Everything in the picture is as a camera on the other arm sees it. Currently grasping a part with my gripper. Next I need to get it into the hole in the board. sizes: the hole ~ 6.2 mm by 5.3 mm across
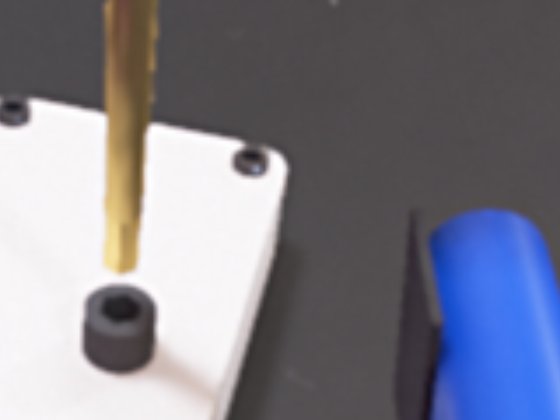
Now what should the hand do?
Swing the part's top 3 deg further from the camera, pivoting on its tip. Roll it 4 deg clockwise, as seen from its top. Move the part 0.8 mm nearer to the camera. Then guide it straight in.
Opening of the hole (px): (120, 308)
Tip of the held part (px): (121, 264)
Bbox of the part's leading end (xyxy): [102, 250, 140, 278]
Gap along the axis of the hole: 7.3 mm
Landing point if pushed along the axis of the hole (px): (119, 304)
